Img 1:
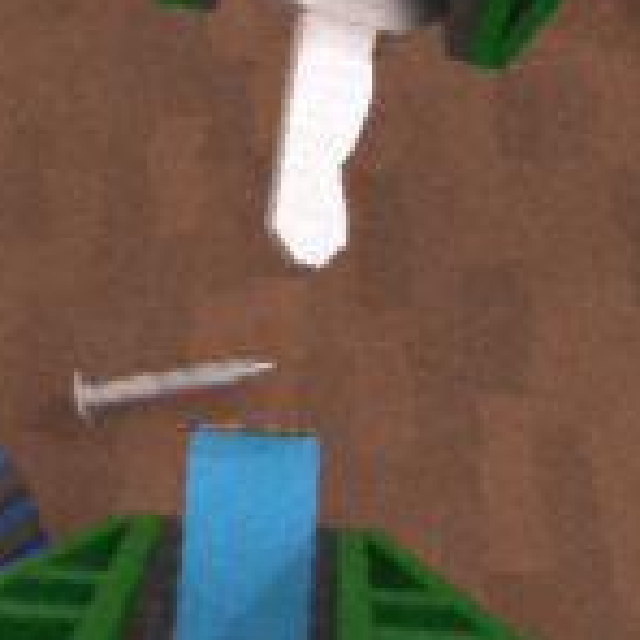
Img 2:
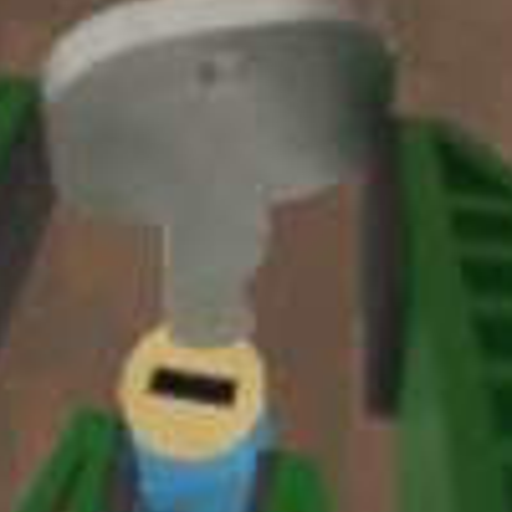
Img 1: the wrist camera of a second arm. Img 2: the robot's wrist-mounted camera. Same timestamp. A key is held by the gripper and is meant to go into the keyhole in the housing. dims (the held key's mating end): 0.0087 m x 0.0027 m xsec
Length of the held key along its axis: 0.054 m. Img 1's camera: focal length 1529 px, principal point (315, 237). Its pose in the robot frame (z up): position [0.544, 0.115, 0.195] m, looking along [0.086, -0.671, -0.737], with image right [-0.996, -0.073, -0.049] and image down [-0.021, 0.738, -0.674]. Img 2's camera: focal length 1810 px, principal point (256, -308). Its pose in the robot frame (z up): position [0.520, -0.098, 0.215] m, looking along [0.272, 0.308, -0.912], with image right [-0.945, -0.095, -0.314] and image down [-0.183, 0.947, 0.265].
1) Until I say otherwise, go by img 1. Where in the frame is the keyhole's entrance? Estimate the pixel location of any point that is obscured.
(254, 433)

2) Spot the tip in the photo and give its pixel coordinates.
(303, 265)

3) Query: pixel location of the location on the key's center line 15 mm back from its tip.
(323, 128)

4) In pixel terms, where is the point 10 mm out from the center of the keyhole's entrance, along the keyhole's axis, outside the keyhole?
(260, 336)

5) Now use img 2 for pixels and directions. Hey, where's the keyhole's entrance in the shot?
(192, 386)

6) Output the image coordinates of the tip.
(214, 335)

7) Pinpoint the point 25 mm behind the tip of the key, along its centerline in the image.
(217, 204)

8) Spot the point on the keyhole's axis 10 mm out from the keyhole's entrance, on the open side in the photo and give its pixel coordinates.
(184, 344)

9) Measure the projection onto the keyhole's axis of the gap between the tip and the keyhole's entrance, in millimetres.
17.3

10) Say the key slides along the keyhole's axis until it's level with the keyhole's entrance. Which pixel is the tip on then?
(226, 411)

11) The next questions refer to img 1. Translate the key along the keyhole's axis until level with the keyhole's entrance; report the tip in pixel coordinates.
(294, 433)

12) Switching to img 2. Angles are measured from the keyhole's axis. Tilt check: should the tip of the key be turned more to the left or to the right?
right

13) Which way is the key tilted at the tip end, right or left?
Left

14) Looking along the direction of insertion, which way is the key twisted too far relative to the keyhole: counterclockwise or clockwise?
counterclockwise

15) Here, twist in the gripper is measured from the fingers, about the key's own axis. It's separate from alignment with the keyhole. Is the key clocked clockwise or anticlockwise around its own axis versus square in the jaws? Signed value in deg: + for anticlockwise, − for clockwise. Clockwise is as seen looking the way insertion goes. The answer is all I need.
16

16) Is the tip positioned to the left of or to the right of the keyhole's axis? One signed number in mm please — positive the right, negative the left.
2.9

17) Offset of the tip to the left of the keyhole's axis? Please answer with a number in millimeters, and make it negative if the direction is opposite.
-2.9

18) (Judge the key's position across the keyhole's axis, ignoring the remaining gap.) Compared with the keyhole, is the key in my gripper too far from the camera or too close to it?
It's too close to the camera.

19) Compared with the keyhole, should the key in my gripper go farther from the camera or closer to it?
It should go farther from the camera.

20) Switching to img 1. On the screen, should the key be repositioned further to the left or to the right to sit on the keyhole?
It should be repositioned further to the left.

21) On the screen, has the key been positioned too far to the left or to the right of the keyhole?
It has been positioned too far to the right.
